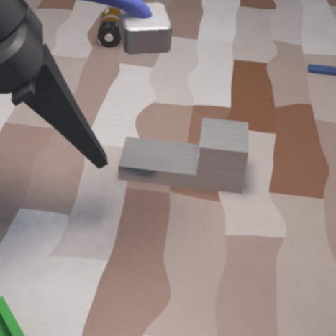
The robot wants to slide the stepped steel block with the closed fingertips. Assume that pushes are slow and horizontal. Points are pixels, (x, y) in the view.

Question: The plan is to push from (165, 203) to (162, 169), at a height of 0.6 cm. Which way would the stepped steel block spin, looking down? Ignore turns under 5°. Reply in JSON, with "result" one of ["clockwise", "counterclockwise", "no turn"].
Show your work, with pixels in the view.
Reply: In the view, it goes mostly up.
The center of mass is at (198, 157). Projected to the push's height, it's at (197, 168).
The push's line passes left of the center of mass.
Pushing up, left of the center of mass, turns it clockwise.
Answer: {"result": "clockwise"}
